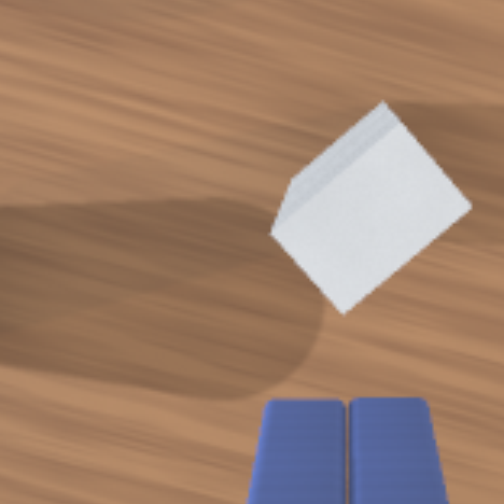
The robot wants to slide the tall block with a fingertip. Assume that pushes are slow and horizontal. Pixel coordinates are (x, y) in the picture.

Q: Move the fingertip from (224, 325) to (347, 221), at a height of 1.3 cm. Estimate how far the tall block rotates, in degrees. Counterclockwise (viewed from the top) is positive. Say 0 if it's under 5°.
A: 23
